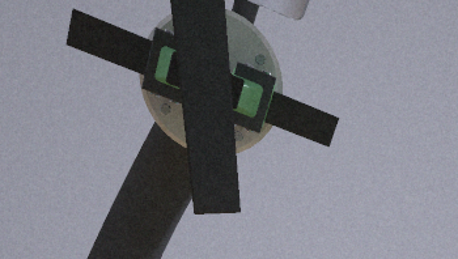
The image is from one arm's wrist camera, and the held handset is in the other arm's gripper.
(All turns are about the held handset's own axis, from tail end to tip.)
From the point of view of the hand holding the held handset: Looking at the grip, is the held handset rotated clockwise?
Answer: yes
